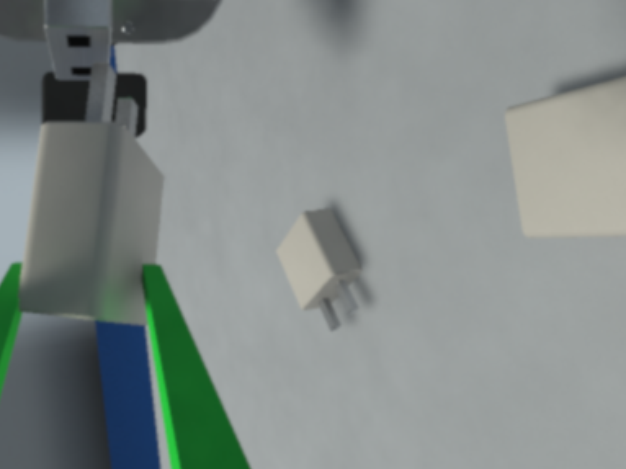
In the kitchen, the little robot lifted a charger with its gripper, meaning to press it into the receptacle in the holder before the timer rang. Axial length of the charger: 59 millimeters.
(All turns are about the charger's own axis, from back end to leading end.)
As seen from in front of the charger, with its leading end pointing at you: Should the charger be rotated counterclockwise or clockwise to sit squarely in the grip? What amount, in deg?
18 degrees counterclockwise
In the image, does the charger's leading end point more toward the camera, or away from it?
away
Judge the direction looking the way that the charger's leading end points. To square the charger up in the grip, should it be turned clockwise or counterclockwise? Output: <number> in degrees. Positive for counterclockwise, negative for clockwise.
-18
